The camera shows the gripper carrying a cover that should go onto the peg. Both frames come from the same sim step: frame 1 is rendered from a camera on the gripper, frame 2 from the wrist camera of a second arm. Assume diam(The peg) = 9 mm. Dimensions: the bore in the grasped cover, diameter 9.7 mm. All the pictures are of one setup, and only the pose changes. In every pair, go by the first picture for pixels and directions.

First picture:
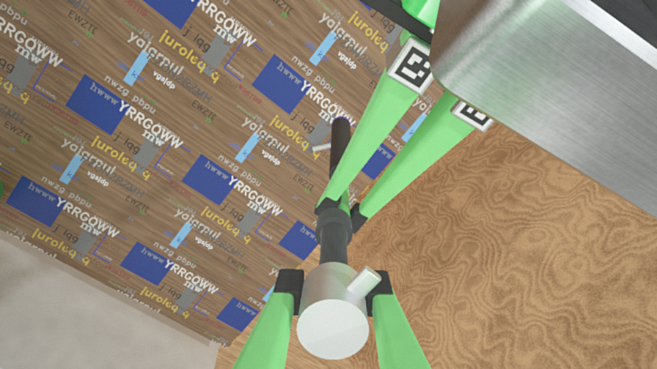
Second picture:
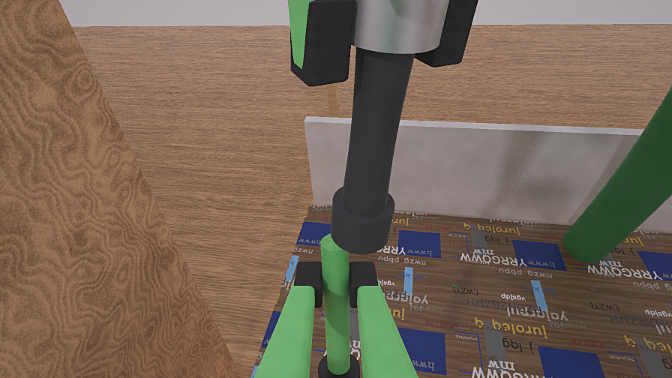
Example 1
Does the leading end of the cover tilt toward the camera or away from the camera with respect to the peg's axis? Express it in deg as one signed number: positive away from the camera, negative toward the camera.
11

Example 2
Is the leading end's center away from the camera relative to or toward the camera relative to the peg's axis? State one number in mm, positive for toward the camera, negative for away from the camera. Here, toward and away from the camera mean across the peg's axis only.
8.3

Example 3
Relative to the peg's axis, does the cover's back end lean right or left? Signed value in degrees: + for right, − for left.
0

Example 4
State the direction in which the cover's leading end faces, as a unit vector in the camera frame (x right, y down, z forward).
[0.02, -0.30, 0.95]

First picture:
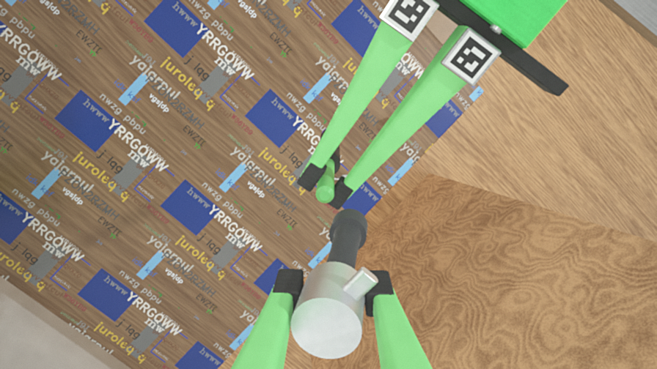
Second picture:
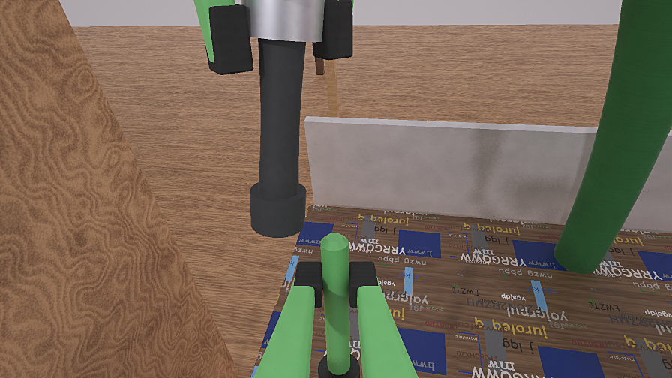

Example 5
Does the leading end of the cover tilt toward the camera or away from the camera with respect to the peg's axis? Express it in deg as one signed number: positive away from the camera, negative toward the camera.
1

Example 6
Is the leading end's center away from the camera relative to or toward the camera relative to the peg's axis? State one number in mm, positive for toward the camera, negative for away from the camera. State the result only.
-14.5

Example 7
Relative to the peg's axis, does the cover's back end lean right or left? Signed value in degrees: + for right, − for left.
-7

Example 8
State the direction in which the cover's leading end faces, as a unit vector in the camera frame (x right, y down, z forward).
[0.15, -0.29, 0.95]
